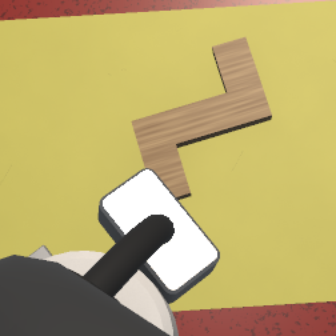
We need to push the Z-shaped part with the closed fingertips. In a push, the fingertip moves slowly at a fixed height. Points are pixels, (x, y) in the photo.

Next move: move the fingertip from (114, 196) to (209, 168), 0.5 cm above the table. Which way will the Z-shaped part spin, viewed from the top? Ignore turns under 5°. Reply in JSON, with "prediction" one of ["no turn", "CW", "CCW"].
{"prediction": "CCW"}
